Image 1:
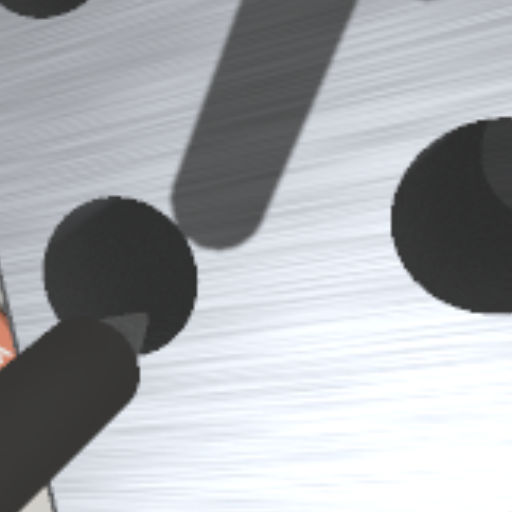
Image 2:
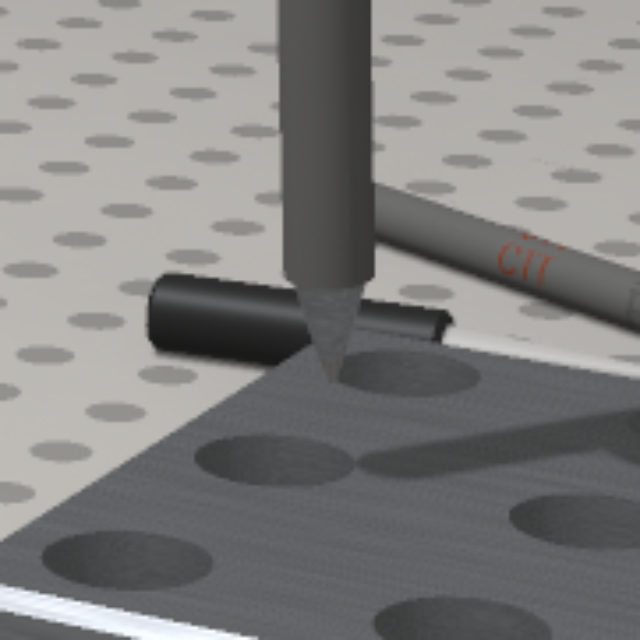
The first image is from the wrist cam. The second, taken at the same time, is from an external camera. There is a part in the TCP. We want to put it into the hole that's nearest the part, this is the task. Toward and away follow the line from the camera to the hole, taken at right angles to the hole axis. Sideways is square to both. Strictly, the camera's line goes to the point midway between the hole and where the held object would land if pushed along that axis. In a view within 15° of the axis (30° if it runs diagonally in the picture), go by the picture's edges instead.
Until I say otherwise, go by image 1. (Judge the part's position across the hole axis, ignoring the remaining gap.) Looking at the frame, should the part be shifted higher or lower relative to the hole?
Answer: Higher
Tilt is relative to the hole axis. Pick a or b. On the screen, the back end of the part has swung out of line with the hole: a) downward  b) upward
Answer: a
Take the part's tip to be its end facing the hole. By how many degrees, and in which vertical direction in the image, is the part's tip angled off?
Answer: 5° up
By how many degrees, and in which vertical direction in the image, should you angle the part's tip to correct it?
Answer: 5° down
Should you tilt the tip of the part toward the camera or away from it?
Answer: away
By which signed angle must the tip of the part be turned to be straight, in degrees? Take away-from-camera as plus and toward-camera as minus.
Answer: +4°
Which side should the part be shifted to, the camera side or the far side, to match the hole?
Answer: The far side, 5.7 mm.
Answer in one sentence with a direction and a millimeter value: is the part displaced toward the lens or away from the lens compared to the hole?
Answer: It is displaced 5.7 mm toward the lens.
